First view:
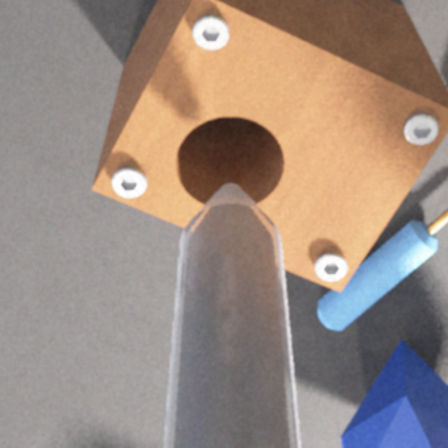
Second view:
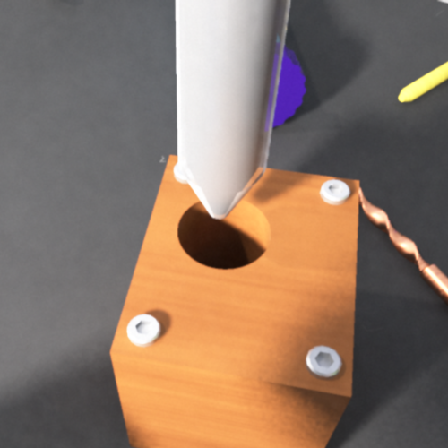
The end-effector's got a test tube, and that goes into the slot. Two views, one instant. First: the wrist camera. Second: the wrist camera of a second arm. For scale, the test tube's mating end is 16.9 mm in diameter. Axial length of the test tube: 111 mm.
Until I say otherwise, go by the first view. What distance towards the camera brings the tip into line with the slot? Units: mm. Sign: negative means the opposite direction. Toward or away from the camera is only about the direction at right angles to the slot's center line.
1.4
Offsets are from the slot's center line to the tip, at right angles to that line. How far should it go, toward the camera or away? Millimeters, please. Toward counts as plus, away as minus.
+1.4 mm
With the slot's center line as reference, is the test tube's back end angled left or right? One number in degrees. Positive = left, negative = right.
0
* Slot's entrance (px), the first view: [230, 164]
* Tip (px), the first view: [230, 193]
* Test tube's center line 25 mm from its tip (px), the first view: [231, 287]
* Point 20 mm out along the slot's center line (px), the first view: [230, 229]
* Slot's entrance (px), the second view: [223, 231]
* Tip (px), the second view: [219, 211]
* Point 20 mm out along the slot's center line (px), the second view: [228, 167]
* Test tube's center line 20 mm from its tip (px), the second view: [223, 141]
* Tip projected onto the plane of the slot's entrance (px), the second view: [217, 232]
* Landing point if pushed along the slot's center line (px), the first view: [230, 170]
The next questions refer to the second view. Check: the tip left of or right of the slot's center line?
Left
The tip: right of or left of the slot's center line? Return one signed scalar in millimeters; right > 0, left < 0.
-1.3
